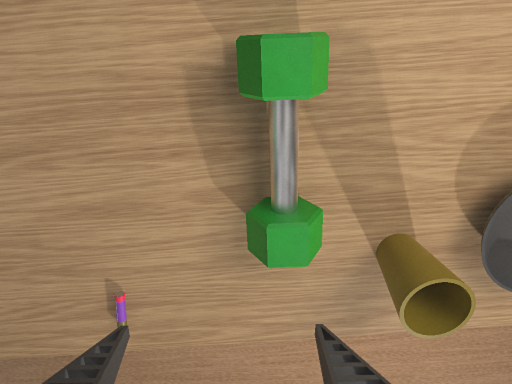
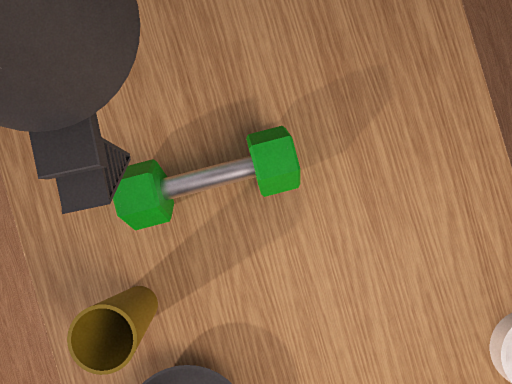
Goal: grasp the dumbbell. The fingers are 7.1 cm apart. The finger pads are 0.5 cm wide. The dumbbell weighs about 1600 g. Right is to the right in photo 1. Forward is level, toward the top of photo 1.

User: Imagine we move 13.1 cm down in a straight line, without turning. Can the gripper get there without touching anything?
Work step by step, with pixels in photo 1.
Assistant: Path of the gripper's tip: (222, 330) to (234, 194)
Height above the table: 21.5 cm to 8.4 cm
Nothing is in the way.
Answer: Yes.
